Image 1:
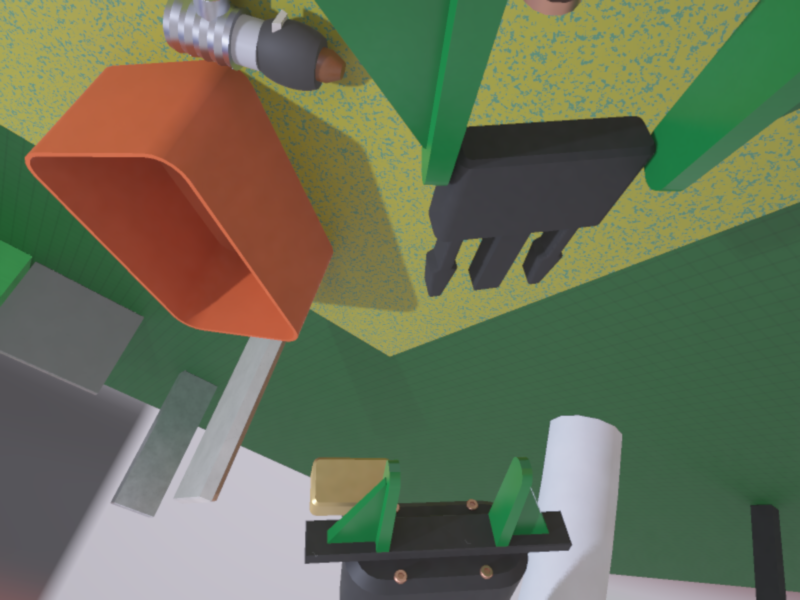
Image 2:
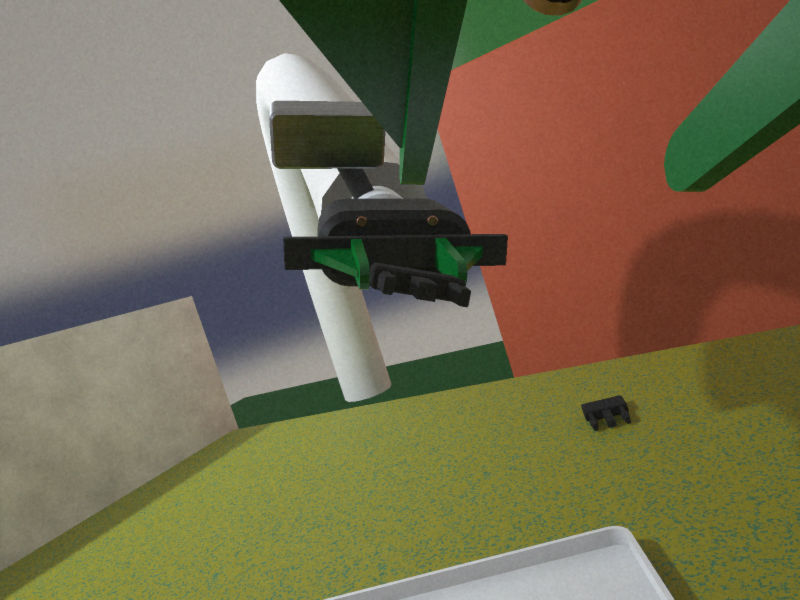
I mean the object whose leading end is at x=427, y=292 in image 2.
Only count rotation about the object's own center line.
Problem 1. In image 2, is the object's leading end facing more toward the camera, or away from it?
Toward
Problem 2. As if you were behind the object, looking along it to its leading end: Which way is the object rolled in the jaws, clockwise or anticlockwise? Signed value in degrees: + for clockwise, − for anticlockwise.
-10.5
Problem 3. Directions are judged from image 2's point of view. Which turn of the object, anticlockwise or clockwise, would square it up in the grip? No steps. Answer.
Anticlockwise
